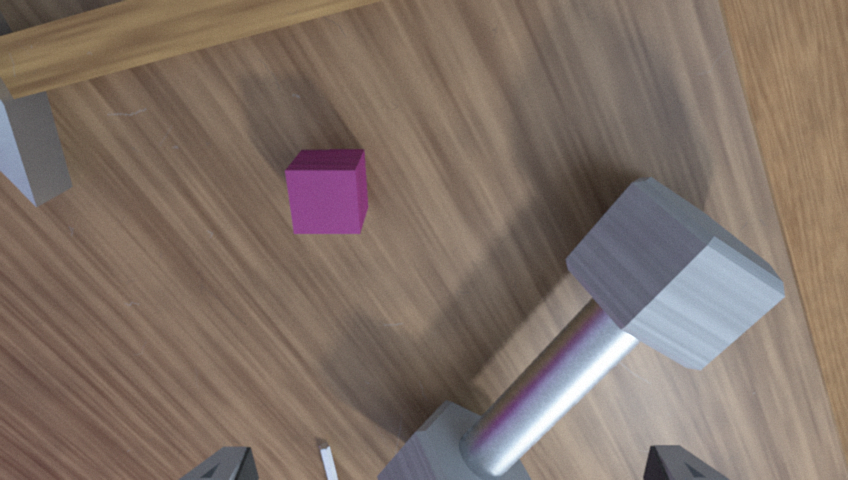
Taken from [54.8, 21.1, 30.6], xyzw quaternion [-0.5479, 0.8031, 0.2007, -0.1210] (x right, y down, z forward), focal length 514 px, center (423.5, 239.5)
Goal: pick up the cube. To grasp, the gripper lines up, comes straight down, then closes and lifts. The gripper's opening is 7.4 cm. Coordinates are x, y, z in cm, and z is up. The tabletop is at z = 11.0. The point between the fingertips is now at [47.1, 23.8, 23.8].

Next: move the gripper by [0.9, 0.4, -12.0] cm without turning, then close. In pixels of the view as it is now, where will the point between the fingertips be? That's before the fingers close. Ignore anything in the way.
[425, 191]

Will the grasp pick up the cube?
No

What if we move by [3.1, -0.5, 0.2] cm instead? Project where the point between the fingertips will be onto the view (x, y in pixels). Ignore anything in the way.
[407, 336]
